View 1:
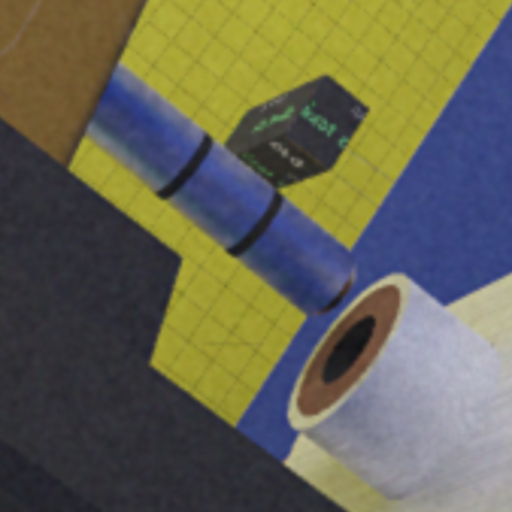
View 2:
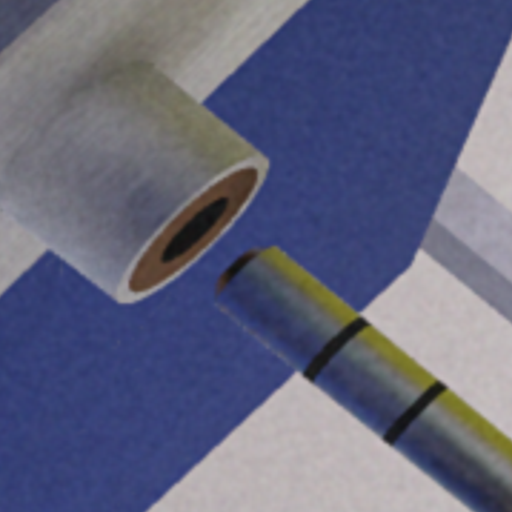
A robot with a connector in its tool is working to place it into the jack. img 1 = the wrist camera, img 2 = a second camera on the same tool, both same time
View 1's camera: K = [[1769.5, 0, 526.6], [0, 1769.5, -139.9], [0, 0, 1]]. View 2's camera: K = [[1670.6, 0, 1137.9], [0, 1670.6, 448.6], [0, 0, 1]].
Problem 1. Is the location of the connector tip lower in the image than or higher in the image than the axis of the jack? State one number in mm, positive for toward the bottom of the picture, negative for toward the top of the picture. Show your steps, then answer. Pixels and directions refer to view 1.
Leading end at [338, 291], jack at [348, 349]
Gap along the axis ≈ 3.2 mm
Pushed straight in, it lands at [367, 314]
Its miss has a component of 39.2 px toward the top of the picture
Scale that way ≈ 12.51 px/mm
Offset = 39.2 / 12.51 = 3.1 mm
So: -3.1
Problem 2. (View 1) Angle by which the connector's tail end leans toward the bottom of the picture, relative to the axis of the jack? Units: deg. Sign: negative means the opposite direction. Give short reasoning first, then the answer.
Leading end at [338, 291]
20 mm back along its center line: [154, 141]
If it were straight, that would be at [152, 143]
The difference has a component of 3.0 px toward the top of the picture
At about 12.84 px/mm, that's 3.0 / 12.84 = 0.2 mm
Its tail end leans asin(0.2 / 20) = 1° that way, so its leading end points toward the bottom of the picture
So: -1
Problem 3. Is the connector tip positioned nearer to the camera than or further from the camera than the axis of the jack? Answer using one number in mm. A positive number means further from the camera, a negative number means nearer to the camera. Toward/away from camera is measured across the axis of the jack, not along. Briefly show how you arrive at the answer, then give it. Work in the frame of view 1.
View 1: leading end at [338, 291], jack at [348, 349]
View 2: leading end at [236, 267], jack at [194, 229]
Let g be the gap along the axis, d the offset away from view 1's camera, and s the offset downward in view 1
s ≈ -3.1 mm
In view 1 it looks 3.6 mm out along the axis: 0.95 g + 0.33 d = 3.6
In view 2 it looks 0.3 mm across the axis (down is positive): -0.83 d - 0.55 s = 0.3
Solving: g = 3.2 mm, d = 1.7 mm
So: 1.7
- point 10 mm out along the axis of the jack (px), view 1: [256, 277]
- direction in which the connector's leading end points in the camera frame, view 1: [0.71, 0.66, 0.24]
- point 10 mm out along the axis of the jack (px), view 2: [306, 318]
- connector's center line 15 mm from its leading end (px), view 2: [395, 397]
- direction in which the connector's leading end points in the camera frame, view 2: [-0.71, -0.66, -0.24]
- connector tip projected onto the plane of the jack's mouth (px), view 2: [200, 239]
